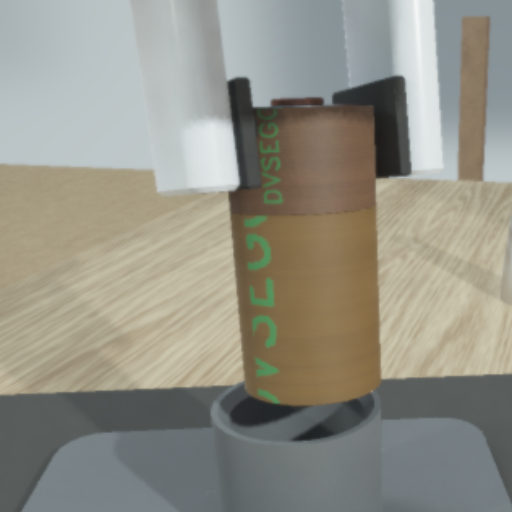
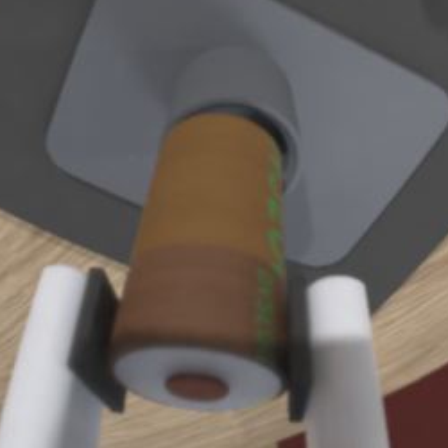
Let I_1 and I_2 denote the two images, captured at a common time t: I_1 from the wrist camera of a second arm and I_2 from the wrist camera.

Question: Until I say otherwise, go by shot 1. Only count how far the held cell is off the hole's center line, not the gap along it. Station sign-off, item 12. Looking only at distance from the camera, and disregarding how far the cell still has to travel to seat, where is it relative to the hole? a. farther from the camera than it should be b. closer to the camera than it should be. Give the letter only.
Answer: b
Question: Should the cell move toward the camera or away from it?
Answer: away
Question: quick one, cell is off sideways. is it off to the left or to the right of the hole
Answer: to the right
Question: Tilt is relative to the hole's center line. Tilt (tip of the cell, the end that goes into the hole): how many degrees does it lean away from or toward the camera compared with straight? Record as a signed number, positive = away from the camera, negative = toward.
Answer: -6°
